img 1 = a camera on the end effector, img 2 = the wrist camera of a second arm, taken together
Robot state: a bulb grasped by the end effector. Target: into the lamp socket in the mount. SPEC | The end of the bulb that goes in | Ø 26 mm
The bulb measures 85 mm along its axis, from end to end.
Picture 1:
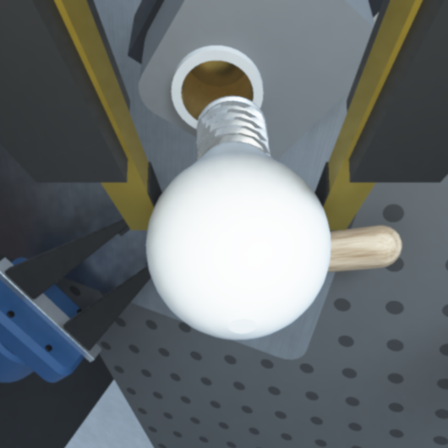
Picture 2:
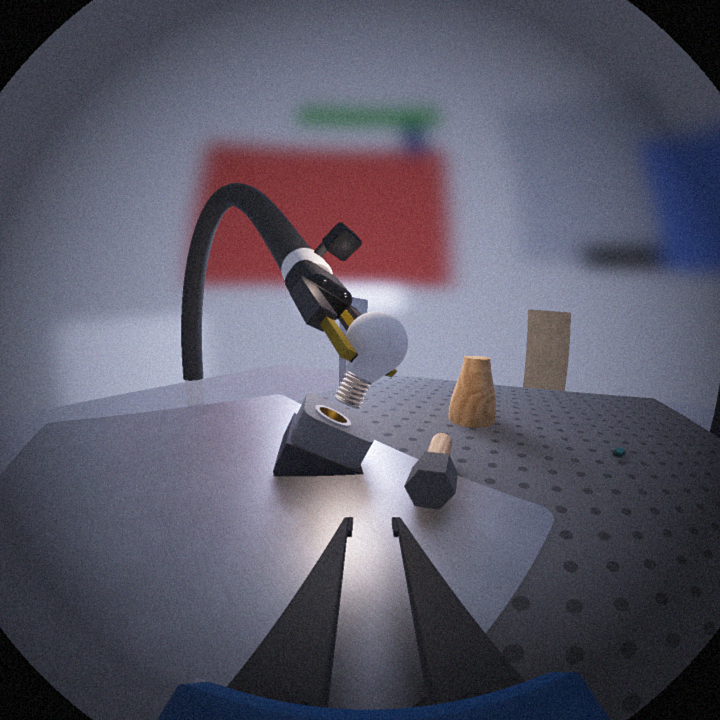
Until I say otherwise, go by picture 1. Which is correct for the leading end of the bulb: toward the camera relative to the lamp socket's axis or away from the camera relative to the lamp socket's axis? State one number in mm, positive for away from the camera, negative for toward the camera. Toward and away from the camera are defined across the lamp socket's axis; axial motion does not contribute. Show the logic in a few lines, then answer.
Picture 1: leading end at (231, 126), lamp socket at (217, 95)
Picture 2: leading end at (346, 402), lamp socket at (333, 414)
Let g be the gap along the axis, d the offset away from picture 1's camera, and s the offset to the right in picture 1
s ≈ 5.4 mm
In picture 1 it looks 10.0 mm out along the axis: 0.57 g + 0.82 d - 0.02 s = 10.0
In picture 2 it looks 14.7 mm out along the axis: 0.96 g - 0.19 d + 0.2 s = 14.7
Solving: g = 14.6 mm, d = 2.2 mm
=> 2.2

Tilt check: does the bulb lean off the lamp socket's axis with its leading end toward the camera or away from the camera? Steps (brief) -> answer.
Leading end at (231, 126)
50 mm back along its center line: (237, 228)
If it were straight, that would be at (232, 233)
The difference has a component of 4.6 px toward the camera
At about 2.11 px/mm, that's 4.6 / 2.11 = 2.2 mm
Its back end leans asin(2.2 / 50) = 3° that way, so its leading end points away from the camera
=> away

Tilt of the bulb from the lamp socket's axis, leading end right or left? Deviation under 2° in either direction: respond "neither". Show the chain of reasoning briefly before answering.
Leading end at (231, 126)
50 mm back along its center line: (237, 228)
If it were straight, that would be at (232, 233)
The difference has a component of 4.2 px right
At about 3.19 px/mm, that's 4.2 / 3.19 = 1.3 mm
Its back end leans asin(1.3 / 50) = 1° that way, so its leading end points left
=> neither

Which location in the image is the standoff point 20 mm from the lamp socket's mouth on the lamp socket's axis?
(216, 131)

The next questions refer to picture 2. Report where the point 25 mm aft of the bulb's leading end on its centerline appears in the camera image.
(359, 377)

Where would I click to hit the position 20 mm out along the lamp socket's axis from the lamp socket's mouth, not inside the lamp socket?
(343, 395)

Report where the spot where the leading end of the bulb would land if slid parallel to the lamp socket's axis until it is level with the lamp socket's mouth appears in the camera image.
(339, 417)

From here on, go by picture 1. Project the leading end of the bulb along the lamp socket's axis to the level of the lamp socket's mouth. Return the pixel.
(231, 101)

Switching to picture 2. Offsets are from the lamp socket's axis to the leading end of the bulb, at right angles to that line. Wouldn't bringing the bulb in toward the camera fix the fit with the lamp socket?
Yes

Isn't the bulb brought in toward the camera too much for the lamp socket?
No

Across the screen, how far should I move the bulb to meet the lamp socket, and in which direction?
5.3 mm to the left

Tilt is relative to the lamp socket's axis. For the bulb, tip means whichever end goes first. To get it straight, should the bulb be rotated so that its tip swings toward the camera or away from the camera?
Away from the camera

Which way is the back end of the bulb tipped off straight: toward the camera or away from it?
The back end is tipped away from the camera.
